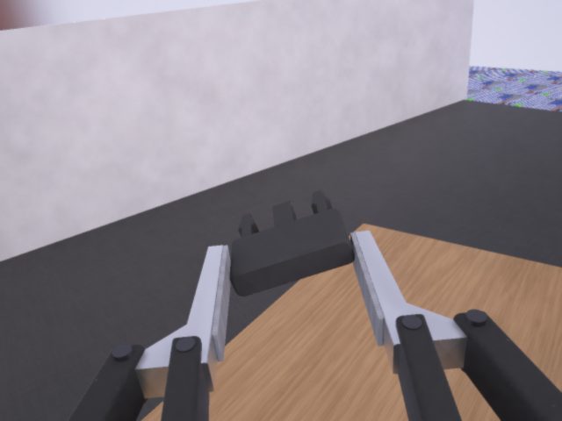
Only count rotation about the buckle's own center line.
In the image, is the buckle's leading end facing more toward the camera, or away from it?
Away
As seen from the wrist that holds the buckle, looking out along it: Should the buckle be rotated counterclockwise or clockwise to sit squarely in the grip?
Clockwise
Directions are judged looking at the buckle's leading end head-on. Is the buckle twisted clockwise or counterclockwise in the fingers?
Clockwise
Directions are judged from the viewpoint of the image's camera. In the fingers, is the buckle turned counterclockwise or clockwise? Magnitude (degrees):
Counterclockwise, 13°
